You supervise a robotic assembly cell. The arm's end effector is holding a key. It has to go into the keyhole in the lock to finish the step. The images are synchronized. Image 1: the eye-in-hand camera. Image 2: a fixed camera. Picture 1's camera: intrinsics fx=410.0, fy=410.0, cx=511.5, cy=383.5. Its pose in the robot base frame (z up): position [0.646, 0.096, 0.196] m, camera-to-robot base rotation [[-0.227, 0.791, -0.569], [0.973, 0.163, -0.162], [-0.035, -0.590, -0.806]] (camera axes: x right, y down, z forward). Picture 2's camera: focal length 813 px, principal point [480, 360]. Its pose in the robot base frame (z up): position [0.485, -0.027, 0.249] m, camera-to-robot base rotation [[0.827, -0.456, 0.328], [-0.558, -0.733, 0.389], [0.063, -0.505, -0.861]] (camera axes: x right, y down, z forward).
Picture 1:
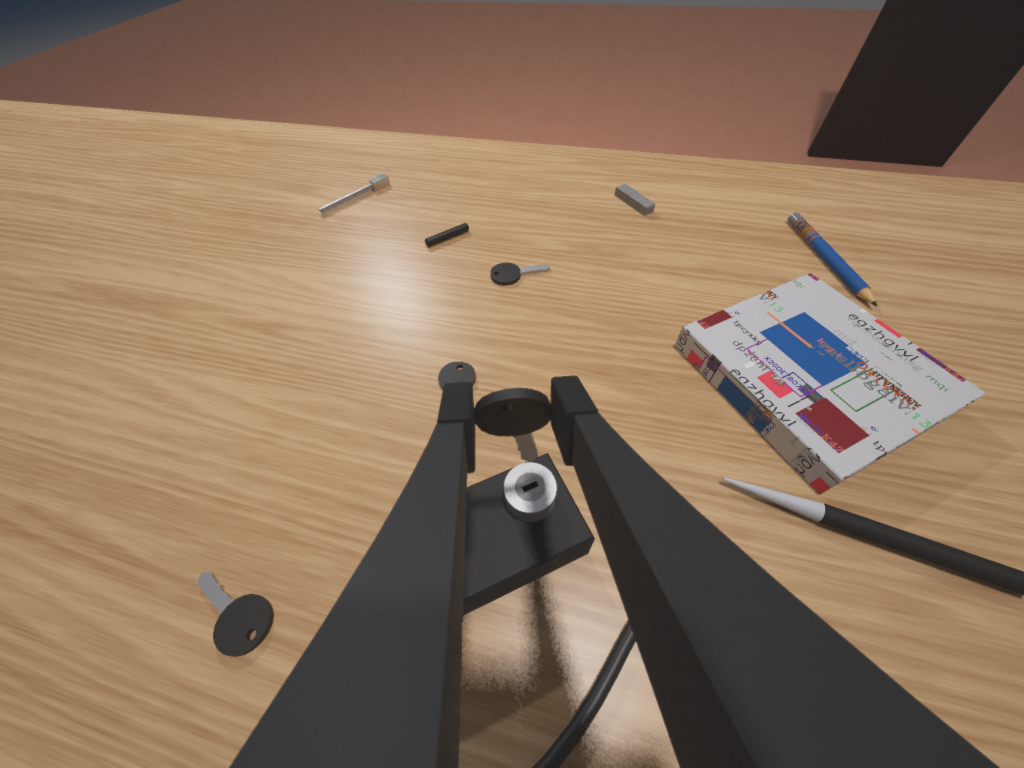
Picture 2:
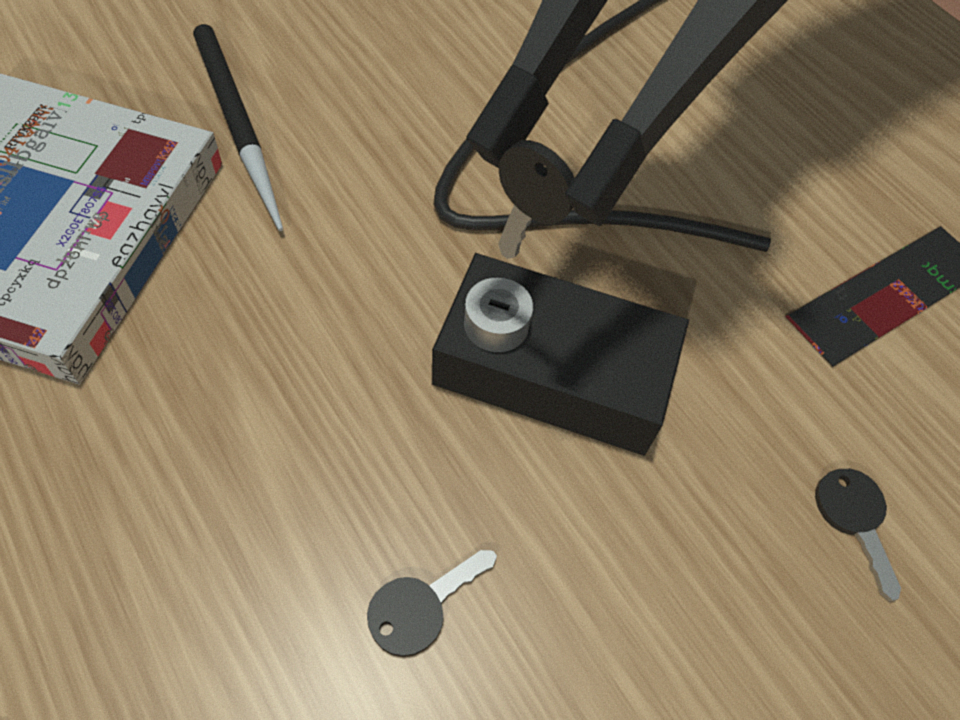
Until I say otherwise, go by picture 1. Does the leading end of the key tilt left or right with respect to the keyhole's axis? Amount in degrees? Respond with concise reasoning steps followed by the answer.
Leading end at [530, 458]
30 mm back along its center line: [514, 418]
If it were straight, that would be at [530, 412]
The difference has a component of 15.2 px left
At about 3.38 px/mm, that's 15.2 / 3.38 = 4.5 mm
Its top leans asin(4.5 / 30) = 9° that way, so its leading end points right
Final answer: Right, 9°
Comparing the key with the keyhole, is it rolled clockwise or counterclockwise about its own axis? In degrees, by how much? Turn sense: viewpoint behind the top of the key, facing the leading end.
Clockwise, 19°
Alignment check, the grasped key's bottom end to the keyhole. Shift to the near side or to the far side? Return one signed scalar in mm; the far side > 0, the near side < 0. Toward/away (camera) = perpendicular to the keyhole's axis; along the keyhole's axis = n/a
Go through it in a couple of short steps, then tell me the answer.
Picture 1: leading end at [530, 458], keyhole at [530, 486]
Picture 2: leading end at [506, 254], keyhole at [499, 305]
Let g be the gap along the axis, d the offset away from picture 1's camera, and s the offset to the right in picture 1
s ≈ 0.0 mm
In picture 1 it looks 9.9 mm out along the axis: 0.38 g + 0.93 d = 9.9
In picture 2 it looks 14.7 mm out along the axis: 0.57 g - 0.66 d + 0.49 s = 14.7
Solving: g = 25.9 mm, d = 0.1 mm
Final answer: -0.1
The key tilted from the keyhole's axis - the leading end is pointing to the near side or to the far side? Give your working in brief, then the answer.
Leading end at [530, 458]
30 mm back along its center line: [514, 418]
If it were straight, that would be at [530, 412]
The difference has a component of 4.9 px to the near side
At about 2.88 px/mm, that's 4.9 / 2.88 = 1.7 mm
Its top leans asin(1.7 / 30) = 3° that way, so its leading end points to the far side
Final answer: Far side
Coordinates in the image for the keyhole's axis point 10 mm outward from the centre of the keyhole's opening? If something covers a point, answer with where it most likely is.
[530, 476]
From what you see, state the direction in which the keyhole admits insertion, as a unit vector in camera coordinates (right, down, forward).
[0.04, 0.59, 0.81]
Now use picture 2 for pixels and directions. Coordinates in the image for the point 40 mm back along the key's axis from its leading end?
[545, 165]
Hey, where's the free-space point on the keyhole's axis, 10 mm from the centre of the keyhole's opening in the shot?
[502, 286]
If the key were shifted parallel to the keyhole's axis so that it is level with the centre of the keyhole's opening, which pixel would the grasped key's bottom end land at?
[499, 305]
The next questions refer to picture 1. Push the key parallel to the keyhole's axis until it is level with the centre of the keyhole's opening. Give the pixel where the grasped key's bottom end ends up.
[530, 486]
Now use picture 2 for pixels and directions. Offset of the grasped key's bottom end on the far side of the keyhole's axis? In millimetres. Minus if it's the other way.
-0.1
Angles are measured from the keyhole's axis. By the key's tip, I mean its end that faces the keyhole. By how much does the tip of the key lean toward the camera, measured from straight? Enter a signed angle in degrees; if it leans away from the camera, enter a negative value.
-3°
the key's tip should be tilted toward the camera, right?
yes
